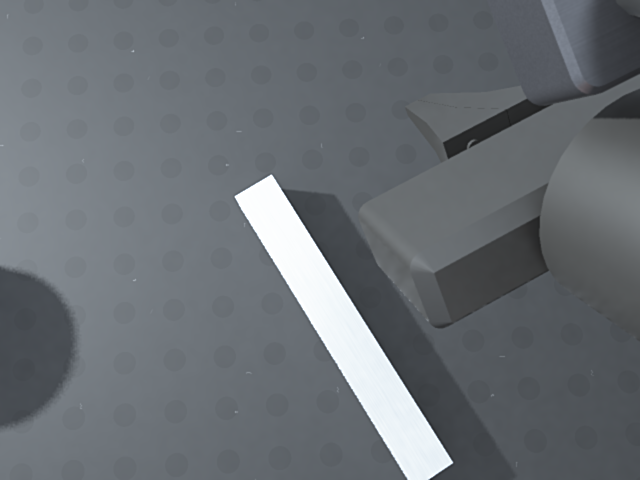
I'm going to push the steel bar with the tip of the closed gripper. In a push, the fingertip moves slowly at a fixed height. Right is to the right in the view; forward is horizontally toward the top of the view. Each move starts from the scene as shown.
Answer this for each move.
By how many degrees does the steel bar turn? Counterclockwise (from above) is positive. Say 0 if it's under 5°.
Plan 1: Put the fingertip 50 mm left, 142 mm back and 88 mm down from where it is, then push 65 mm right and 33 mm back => 9
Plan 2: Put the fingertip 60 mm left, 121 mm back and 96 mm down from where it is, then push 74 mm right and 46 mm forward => 40
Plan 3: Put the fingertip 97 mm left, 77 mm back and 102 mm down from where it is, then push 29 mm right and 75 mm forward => -21
